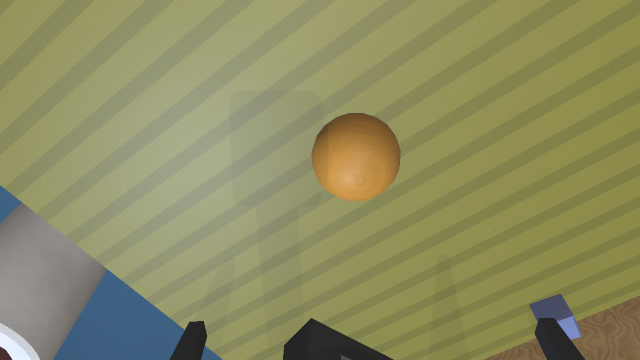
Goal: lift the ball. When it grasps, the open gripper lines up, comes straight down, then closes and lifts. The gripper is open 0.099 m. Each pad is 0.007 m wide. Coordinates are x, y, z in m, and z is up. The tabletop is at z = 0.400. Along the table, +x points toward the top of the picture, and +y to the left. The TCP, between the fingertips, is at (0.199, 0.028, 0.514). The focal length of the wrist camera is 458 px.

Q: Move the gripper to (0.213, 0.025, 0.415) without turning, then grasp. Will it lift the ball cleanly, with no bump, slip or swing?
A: Yes
